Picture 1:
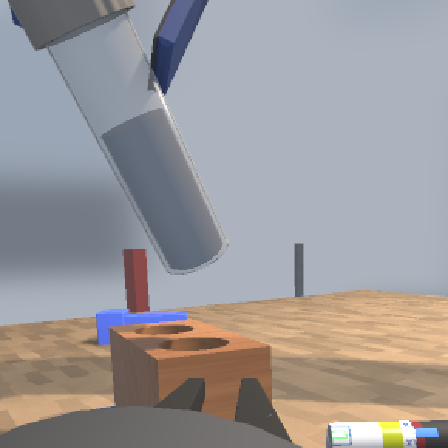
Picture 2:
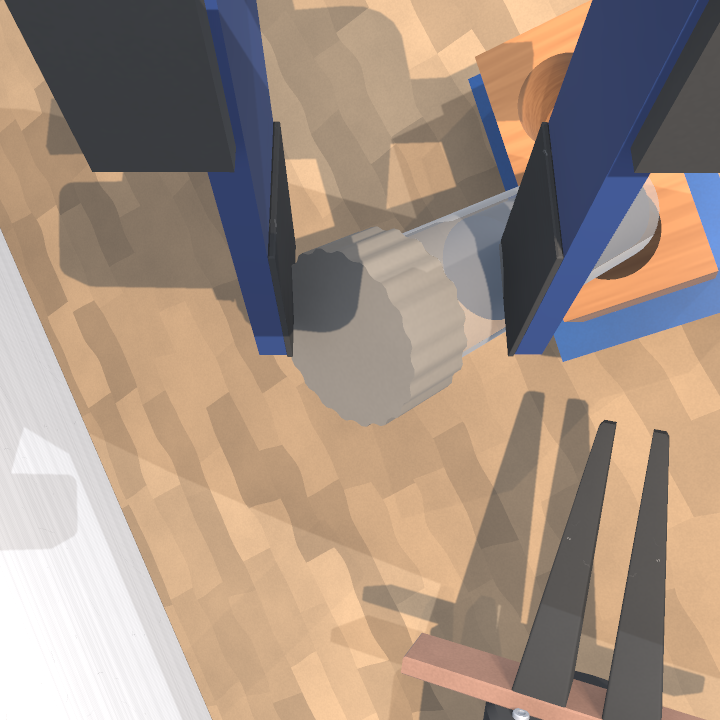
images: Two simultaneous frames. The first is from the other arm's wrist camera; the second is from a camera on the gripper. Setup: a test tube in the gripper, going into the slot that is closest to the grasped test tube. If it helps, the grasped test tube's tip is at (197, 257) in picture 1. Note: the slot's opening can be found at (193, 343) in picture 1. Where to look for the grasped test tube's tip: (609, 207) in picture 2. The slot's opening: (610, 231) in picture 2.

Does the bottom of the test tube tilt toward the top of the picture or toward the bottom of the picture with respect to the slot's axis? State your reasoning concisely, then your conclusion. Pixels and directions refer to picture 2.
Bottom at (609, 207)
50 mm back along its center line: (488, 267)
If it were straight, that would be at (582, 171)
The difference has a component of 86.7 px toward the bottom of the picture
At about 5.19 px/mm, that's 86.7 / 5.19 = 16.7 mm
Its upper end leans asin(16.7 / 50) = 20° that way, so its bottom points toward the top of the picture
Final answer: up
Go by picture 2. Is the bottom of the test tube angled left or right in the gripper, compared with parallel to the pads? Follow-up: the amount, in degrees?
right, 44°
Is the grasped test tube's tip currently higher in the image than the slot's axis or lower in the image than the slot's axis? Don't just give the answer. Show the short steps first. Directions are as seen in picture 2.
Bottom at (609, 207), slot at (610, 231)
Gap along the axis ≈ 32.5 mm
Pushed straight in, it lands at (621, 222)
Its miss has a component of 8.7 px toward the top of the picture
Scale that way ≈ 3.58 px/mm
Offset = 8.7 / 3.58 = 2.4 mm
Final answer: higher
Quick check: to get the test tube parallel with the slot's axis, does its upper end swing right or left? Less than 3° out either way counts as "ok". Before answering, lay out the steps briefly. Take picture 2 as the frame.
Bottom at (609, 207)
50 mm back along its center line: (488, 267)
If it were straight, that would be at (582, 171)
The difference has a component of 99.5 px left
At about 5.18 px/mm, that's 99.5 / 5.18 = 19.2 mm
Its upper end leans asin(19.2 / 50) = 23° that way, so its bottom points right
Final answer: right
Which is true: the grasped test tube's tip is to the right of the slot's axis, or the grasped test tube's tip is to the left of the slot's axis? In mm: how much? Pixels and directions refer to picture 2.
right, 3.1 mm
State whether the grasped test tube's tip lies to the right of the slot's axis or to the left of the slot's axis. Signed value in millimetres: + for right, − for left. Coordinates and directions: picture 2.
3.1
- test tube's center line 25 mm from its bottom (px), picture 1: (168, 196)
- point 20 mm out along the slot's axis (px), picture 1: (191, 291)
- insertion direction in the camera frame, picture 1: [0.02, 0.98, 0.18]
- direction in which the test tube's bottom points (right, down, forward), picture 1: [0.35, 0.77, 0.54]
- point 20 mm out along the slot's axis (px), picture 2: (602, 223)
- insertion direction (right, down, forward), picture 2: [0.39, -0.05, 0.92]
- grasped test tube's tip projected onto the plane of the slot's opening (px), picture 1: (201, 342)
